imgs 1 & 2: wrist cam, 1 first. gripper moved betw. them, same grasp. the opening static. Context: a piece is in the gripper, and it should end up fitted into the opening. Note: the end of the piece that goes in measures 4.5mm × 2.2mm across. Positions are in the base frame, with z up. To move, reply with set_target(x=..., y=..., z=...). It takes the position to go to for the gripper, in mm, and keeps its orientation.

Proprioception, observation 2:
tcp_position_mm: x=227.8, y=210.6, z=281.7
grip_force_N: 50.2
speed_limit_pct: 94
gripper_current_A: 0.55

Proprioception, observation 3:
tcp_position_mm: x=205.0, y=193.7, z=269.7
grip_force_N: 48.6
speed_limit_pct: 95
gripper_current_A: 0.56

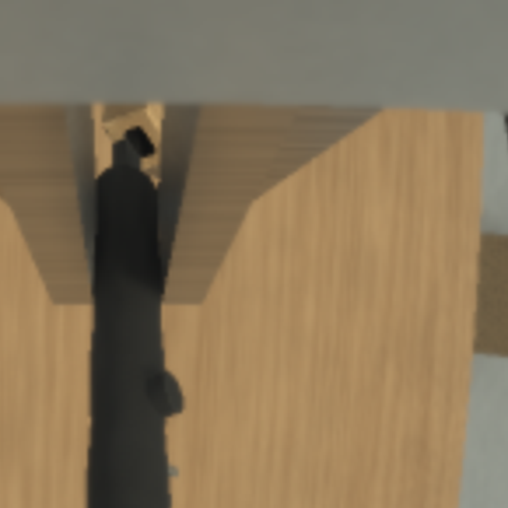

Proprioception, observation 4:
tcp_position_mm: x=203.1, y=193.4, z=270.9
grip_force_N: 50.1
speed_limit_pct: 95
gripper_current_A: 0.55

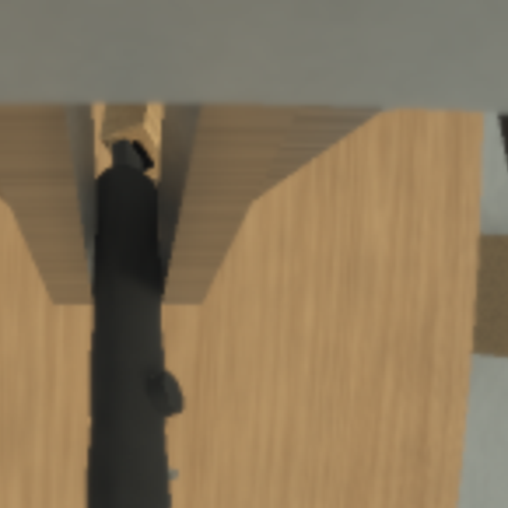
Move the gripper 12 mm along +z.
set_target(x=203.1, y=193.4, z=282.9)
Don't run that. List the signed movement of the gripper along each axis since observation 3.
x=-1.9, y=-0.3, z=1.2
